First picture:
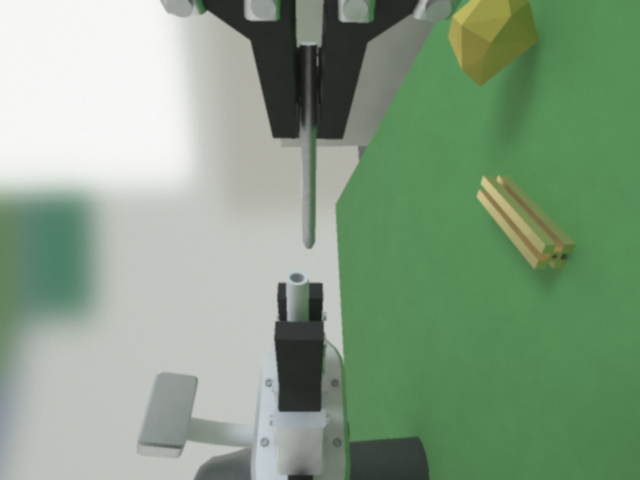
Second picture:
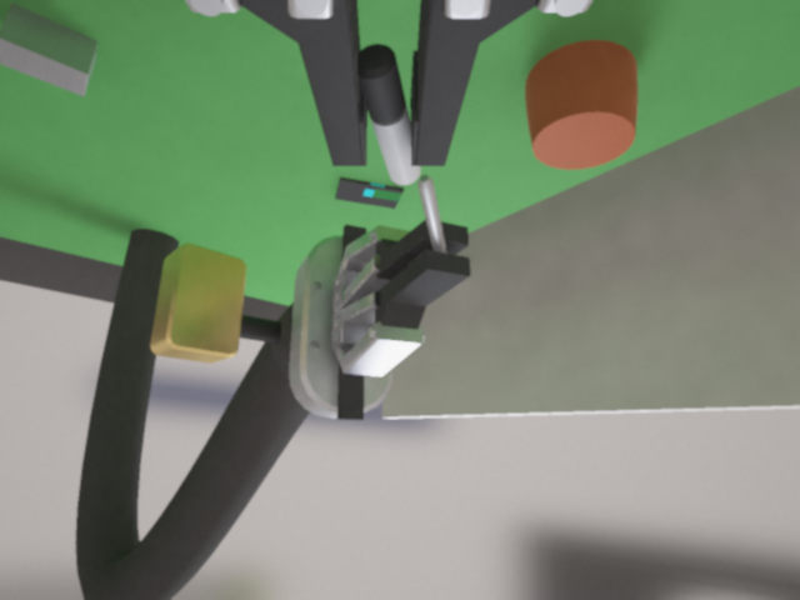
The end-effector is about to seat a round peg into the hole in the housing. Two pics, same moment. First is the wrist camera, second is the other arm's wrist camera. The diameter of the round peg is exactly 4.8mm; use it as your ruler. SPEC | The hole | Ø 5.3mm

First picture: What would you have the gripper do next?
Shift the round peg 4.2 mm to the left and 3.9 mm nearer to the camera. Then slide it straight in.

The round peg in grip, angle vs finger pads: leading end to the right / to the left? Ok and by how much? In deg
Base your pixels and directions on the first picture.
1 degree right
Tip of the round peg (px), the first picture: [309, 247]
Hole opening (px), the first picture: [297, 277]
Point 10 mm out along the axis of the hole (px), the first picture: [297, 256]
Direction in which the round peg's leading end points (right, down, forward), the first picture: [0.00, 0.81, 0.59]
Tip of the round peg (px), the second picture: [424, 178]
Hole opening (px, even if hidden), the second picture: [404, 171]
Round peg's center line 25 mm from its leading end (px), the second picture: [433, 218]
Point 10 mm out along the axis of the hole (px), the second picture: [410, 190]
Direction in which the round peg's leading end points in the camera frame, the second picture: [-0.18, -0.33, -0.93]
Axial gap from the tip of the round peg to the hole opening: 11.2 mm
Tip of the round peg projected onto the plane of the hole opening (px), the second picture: [419, 156]
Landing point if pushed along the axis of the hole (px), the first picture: [308, 270]
